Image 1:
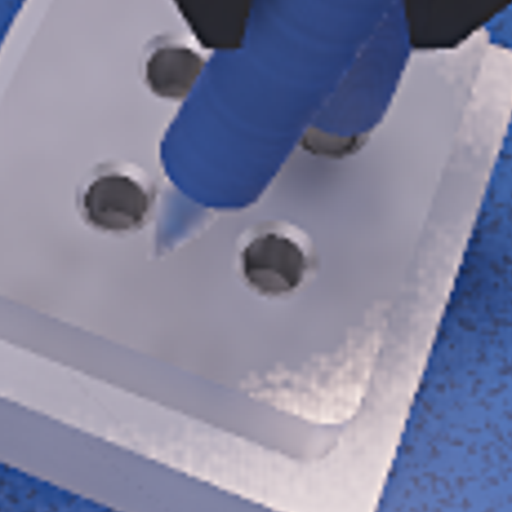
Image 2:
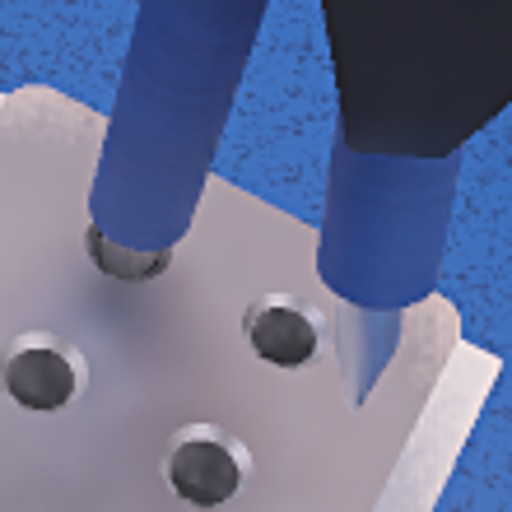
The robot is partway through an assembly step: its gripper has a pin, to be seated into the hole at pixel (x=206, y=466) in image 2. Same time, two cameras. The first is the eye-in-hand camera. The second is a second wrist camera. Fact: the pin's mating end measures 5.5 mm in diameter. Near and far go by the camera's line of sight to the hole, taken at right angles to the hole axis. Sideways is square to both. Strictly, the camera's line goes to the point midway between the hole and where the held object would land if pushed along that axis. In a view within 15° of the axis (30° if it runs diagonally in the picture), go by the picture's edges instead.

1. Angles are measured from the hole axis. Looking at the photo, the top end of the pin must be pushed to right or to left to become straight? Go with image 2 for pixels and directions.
right
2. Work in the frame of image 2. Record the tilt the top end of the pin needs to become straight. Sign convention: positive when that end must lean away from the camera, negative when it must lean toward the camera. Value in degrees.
-11.4°
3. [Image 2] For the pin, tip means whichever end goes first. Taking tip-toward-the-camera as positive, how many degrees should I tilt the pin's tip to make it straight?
-11.4 degrees
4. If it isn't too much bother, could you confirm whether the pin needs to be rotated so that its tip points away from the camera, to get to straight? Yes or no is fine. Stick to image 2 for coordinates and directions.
Yes
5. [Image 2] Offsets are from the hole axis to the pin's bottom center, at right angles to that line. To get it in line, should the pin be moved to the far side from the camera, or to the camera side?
To the camera side, 6 mm.
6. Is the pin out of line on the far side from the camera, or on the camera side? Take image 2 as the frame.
On the far side from the camera, 6 mm.
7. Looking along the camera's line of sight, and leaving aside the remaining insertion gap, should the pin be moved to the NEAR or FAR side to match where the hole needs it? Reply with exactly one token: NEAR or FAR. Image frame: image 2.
NEAR
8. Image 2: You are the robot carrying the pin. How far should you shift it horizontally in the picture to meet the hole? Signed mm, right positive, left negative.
-9 mm
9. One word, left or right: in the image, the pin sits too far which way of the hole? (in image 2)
right
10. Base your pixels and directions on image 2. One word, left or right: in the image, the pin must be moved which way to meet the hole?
left
